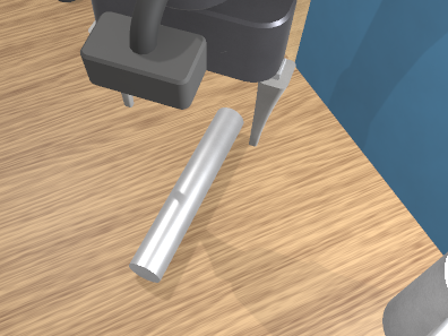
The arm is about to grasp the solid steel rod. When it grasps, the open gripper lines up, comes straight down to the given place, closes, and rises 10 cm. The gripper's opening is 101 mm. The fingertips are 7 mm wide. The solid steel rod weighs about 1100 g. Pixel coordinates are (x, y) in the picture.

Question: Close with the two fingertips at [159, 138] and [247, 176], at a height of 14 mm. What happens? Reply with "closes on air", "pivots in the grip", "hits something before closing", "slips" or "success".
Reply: pivots in the grip
